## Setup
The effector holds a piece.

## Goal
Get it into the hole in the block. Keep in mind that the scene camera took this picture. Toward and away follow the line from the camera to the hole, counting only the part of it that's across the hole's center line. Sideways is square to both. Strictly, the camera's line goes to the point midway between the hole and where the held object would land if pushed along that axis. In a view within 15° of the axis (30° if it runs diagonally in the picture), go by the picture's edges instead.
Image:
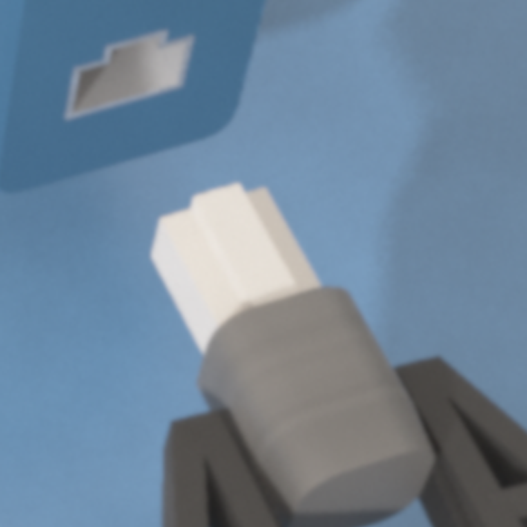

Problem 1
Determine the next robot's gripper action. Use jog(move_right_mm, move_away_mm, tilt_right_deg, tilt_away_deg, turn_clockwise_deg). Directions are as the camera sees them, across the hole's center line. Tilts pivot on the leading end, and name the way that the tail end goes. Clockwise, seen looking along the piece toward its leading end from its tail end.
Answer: jog(0.0, 0.0, 0, 0, 0)

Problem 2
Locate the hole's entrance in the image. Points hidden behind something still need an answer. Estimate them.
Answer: [128, 77]

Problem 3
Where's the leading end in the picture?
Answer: [206, 220]

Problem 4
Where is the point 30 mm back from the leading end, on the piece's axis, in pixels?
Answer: [338, 459]

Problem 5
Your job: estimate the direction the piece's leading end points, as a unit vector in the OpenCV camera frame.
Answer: [-0.33, -0.80, 0.50]

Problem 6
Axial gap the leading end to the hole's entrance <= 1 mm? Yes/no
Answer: no

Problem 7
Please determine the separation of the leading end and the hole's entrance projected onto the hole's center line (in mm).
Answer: 19.5 mm

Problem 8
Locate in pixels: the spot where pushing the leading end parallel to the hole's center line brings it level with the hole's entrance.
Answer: [129, 77]
